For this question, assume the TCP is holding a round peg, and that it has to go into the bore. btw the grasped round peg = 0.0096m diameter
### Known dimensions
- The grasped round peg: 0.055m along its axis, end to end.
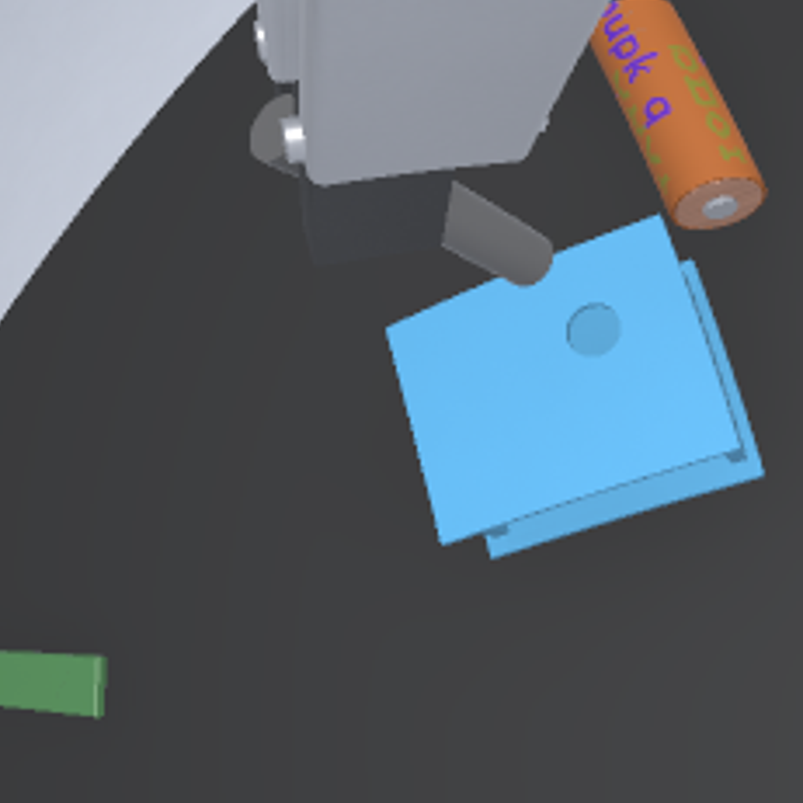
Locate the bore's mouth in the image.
[593, 330]
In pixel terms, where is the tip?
[528, 259]
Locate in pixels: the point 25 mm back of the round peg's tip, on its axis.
[429, 204]
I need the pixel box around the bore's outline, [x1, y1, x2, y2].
[566, 303, 621, 357]
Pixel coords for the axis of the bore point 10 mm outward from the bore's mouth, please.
[571, 310]
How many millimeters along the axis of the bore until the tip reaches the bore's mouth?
14 mm
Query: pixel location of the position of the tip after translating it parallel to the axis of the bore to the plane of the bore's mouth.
[561, 289]
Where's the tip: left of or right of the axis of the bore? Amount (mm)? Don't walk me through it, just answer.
5 mm left
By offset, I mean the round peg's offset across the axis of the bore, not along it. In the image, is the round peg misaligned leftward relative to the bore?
Yes
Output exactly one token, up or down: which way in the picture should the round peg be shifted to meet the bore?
down
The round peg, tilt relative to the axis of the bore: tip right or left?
Right
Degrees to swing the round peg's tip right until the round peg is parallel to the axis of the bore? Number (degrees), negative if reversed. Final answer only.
-9
